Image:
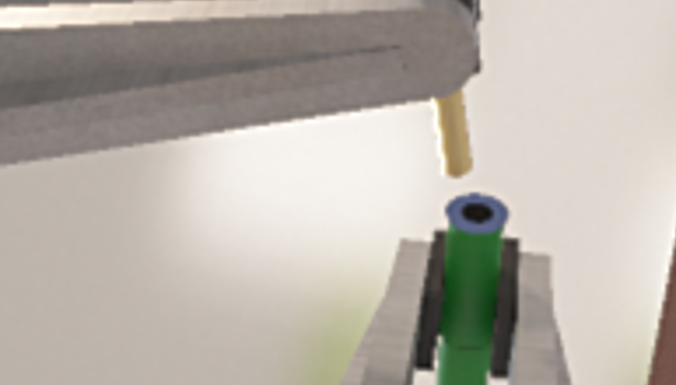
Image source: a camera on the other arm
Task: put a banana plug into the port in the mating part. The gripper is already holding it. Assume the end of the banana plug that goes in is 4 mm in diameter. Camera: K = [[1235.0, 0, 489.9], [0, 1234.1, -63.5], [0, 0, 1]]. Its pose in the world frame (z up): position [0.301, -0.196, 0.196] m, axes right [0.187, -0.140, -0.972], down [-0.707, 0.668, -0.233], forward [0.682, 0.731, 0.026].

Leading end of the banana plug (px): (457, 171)
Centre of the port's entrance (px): (477, 213)
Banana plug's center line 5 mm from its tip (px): (452, 138)
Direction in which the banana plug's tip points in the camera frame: [0.10, 0.90, 0.41]
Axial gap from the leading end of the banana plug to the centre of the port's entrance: 6.0 mm
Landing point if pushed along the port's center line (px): (454, 210)

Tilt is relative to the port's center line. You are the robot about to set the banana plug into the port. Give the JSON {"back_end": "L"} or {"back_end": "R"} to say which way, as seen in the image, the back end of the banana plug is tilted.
{"back_end": "L"}

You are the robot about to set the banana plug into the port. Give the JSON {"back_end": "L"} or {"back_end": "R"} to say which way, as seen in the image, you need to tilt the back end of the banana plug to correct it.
{"back_end": "R"}

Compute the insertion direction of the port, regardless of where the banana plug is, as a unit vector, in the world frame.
[-0.38, 0.92, -0.13]

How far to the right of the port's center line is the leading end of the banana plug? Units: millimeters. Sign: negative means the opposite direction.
-2.9

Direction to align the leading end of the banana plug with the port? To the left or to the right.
Right

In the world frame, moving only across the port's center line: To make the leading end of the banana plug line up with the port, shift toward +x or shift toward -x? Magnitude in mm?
+x, 0.3 mm

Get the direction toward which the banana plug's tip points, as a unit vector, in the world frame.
[-0.34, 0.89, -0.30]
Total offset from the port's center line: 2.9 mm
